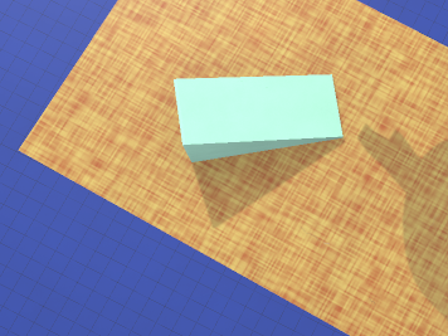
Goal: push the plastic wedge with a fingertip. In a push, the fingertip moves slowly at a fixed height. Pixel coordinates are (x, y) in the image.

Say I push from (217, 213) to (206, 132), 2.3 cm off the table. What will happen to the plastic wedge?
It slides, and turns clockwise by about 20° (seen from above).
